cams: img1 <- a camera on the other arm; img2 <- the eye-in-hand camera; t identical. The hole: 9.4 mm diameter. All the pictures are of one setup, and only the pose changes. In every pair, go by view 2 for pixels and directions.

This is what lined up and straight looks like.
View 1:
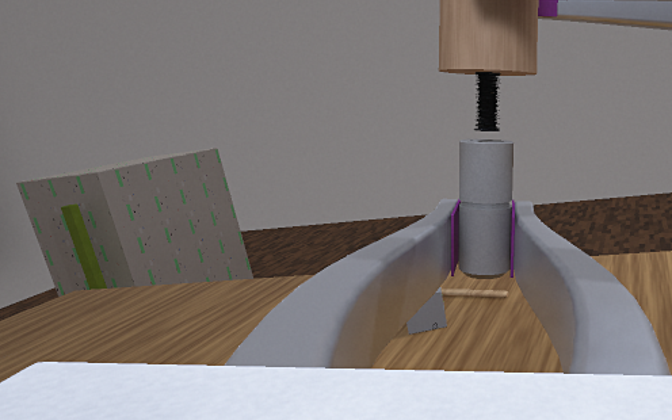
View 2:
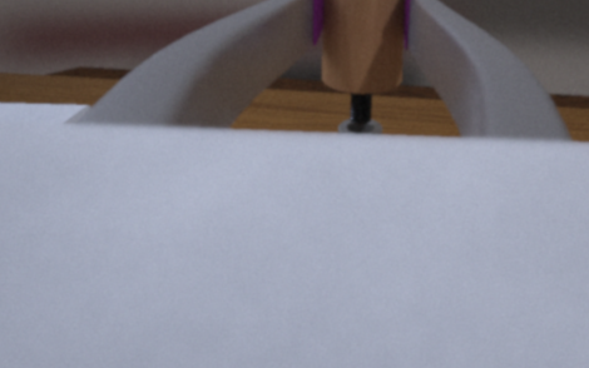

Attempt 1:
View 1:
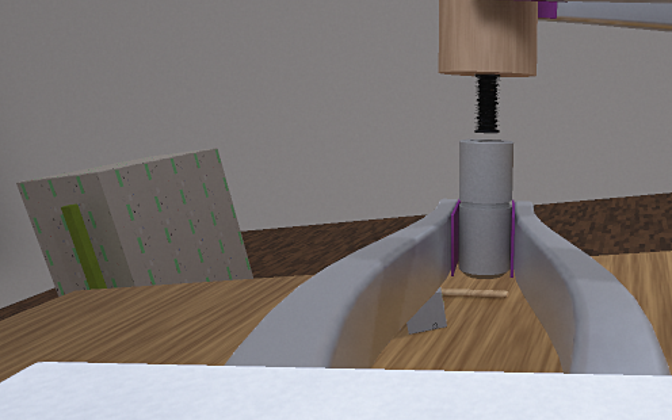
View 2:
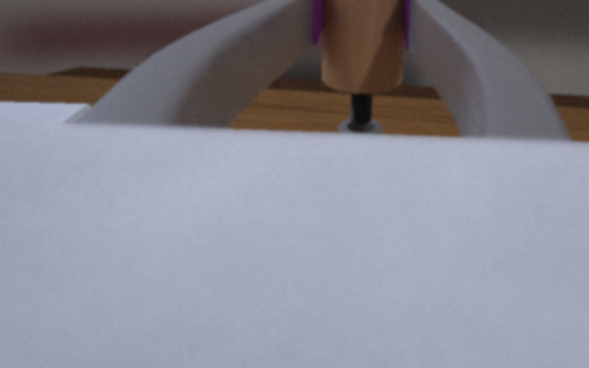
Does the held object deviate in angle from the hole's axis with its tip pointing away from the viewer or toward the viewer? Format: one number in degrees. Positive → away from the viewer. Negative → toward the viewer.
-0.2

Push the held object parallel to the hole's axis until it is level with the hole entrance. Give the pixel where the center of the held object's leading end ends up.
[360, 126]

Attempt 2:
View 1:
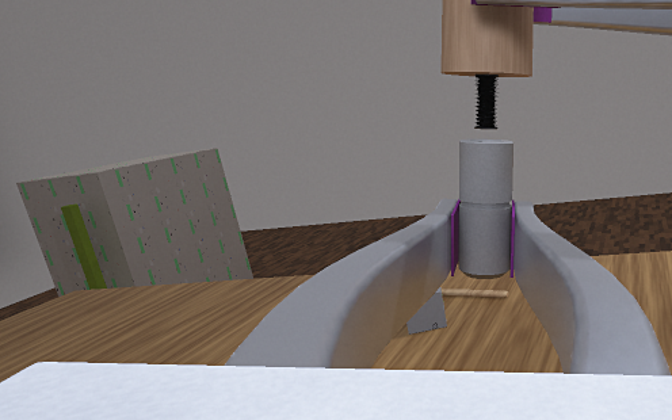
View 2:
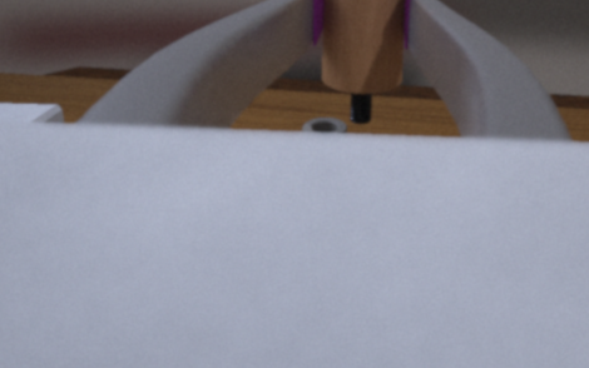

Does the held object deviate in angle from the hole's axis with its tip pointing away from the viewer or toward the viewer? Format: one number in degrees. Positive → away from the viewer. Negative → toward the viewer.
0.0

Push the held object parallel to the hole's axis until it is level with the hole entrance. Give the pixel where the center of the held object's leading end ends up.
[360, 127]

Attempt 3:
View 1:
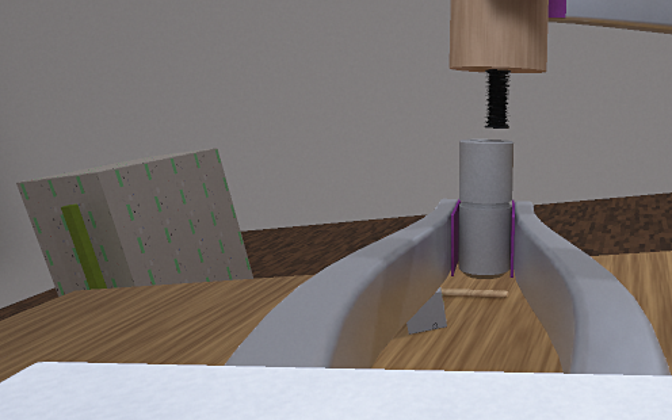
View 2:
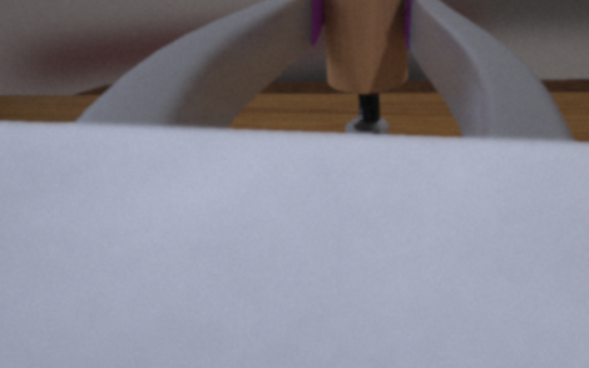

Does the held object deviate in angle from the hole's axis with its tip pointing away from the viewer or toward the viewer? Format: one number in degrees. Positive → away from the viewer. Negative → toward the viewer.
0.0

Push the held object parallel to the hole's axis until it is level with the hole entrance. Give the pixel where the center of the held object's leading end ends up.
[370, 129]
